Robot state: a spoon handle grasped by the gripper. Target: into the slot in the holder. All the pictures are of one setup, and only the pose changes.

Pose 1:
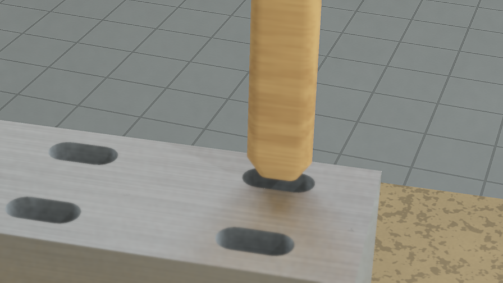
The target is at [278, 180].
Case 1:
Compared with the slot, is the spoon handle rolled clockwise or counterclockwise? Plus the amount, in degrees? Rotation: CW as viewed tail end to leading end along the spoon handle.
0°
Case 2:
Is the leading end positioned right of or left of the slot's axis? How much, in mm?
0.0 mm

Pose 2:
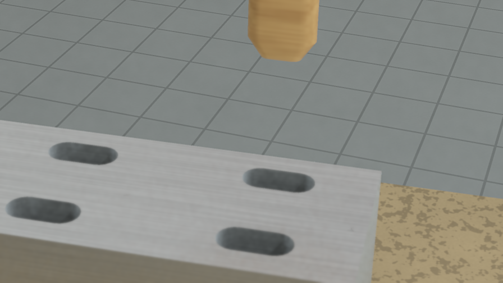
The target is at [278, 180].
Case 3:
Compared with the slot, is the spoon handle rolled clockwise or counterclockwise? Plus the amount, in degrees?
0°
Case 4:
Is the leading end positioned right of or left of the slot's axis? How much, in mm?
0.5 mm left

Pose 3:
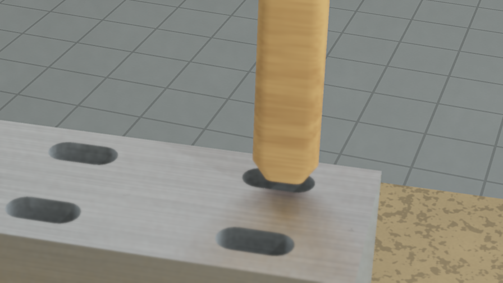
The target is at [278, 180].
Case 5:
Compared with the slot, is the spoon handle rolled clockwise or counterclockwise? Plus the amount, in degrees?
1° counterclockwise
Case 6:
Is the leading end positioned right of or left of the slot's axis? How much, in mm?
1.2 mm right

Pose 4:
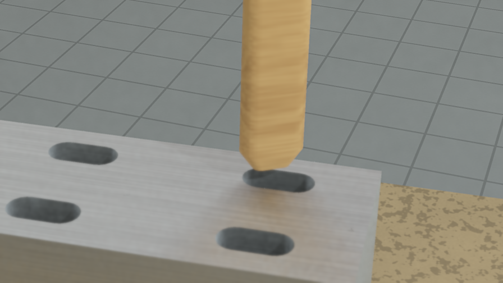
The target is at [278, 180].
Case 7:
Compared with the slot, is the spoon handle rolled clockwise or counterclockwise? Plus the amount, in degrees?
30° counterclockwise
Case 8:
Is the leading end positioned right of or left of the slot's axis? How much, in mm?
1.8 mm left

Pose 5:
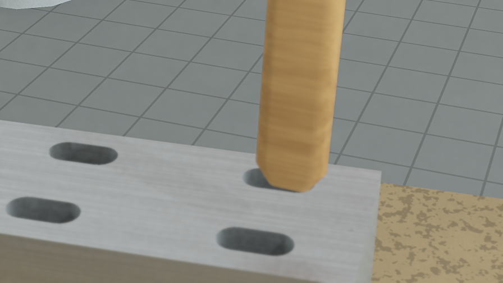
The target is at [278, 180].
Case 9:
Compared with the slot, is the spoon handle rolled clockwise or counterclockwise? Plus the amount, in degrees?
6° clockwise
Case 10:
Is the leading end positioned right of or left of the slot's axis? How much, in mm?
2.2 mm right

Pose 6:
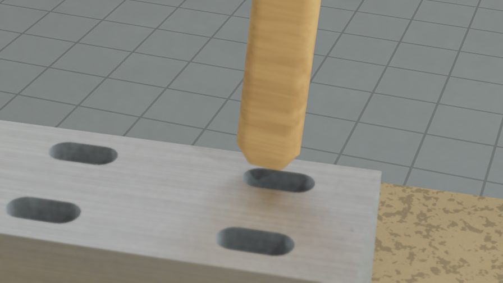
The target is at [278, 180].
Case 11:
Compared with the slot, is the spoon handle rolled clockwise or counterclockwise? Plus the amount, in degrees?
3° clockwise
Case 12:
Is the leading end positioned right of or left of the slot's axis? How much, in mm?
2.7 mm left
